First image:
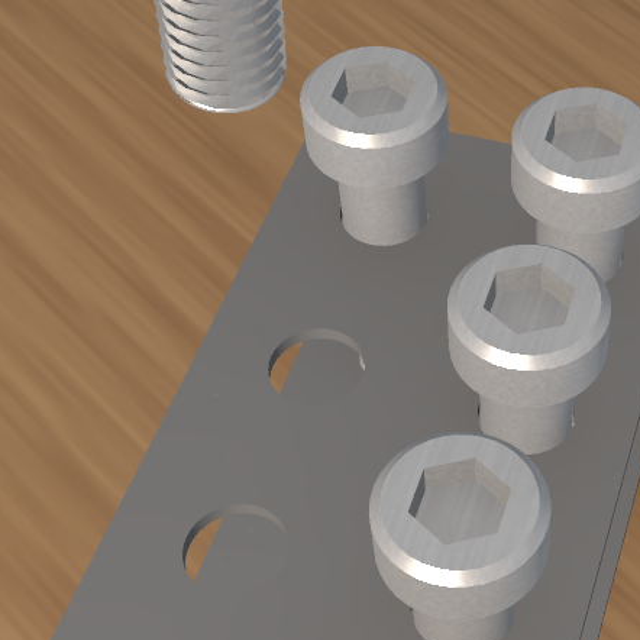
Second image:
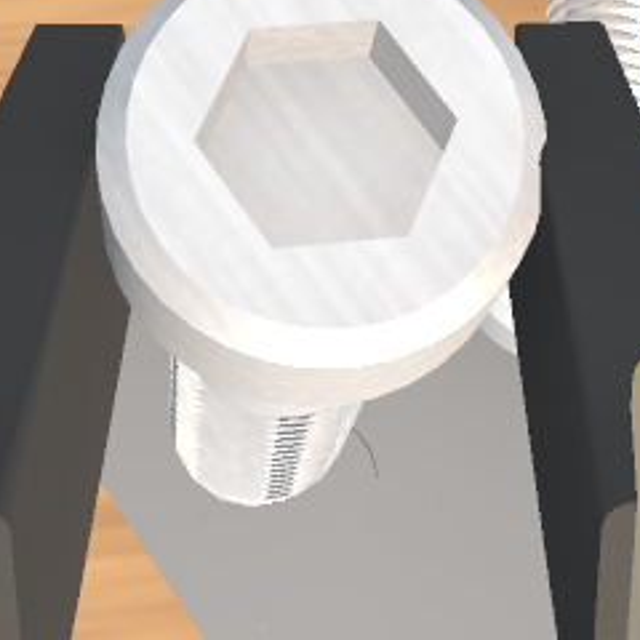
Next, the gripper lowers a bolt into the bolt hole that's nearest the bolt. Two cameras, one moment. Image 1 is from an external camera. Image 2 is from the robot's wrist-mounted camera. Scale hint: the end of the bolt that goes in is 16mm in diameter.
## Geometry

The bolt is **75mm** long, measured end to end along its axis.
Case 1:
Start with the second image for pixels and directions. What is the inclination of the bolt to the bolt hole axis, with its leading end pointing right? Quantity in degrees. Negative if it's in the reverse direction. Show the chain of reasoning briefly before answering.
Leading end at (257, 415)
50 mm back along its center line: (296, 258)
If it were straight, that would be at (224, 272)
The difference has a component of 71.5 px right
At about 15.27 px/mm, that's 71.5 / 15.27 = 4.7 mm
Its tail end leans asin(4.7 / 50) = 5° that way, so its leading end points left
So: -5

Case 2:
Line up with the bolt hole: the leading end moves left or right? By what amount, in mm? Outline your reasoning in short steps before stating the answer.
Leading end at (257, 415), bolt hole at (310, 480)
Gap along the axis ≈ 64.9 mm
Pushed straight in, it lands at (281, 515)
Its miss has a component of 28.2 px left
Scale that way ≈ 8.22 px/mm
Offset = 28.2 / 8.22 = 3.4 mm
So: right, 3.4 mm

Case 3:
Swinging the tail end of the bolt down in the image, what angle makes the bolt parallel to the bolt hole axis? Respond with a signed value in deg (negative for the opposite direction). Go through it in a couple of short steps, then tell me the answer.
Leading end at (257, 415)
50 mm back along its center line: (296, 258)
If it were straight, that would be at (224, 272)
The difference has a component of 15.4 px up in the image
At about 15.1 px/mm, that's 15.4 / 15.1 = 1.0 mm
Its tail end leans asin(1.0 / 50) = 1° that way, so its leading end points down in the image
So: 1

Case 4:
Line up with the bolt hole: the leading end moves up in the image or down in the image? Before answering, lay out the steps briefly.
Leading end at (257, 415), bolt hole at (310, 480)
Gap along the axis ≈ 64.9 mm
Pushed straight in, it lands at (281, 515)
Its miss has a component of 35.5 px down in the image
Scale that way ≈ 8.6 px/mm
Offset = 35.5 / 8.6 = 4.1 mm
So: up
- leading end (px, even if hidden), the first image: (227, 72)
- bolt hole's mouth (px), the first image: (316, 366)
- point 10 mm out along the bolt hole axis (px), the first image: (310, 329)
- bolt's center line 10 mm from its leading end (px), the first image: (220, 16)
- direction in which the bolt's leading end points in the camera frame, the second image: [-0.11, 0.47, 0.88]
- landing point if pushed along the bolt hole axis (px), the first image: (285, 365)
